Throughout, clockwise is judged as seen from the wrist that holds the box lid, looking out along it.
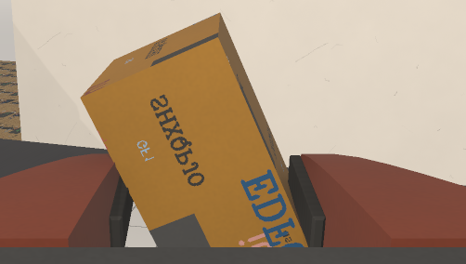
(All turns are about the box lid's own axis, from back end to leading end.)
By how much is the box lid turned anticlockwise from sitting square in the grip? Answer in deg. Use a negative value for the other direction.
24
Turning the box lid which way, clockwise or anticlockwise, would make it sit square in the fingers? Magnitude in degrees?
24° clockwise
